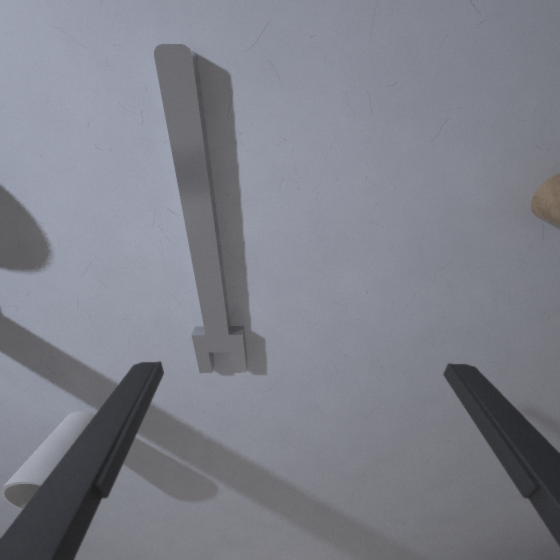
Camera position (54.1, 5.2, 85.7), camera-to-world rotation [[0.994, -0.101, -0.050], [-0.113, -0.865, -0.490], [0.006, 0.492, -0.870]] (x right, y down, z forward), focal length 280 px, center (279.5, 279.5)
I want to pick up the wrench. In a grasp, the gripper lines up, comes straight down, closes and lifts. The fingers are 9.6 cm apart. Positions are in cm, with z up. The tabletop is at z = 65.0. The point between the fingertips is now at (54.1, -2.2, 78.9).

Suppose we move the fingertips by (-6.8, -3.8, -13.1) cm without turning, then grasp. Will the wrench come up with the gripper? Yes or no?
Yes

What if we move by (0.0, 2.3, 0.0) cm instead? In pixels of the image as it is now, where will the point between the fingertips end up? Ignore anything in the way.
(299, 313)

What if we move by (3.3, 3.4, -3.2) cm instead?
(379, 229)

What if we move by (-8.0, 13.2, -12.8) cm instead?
(114, 13)

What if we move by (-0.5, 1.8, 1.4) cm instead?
(285, 362)
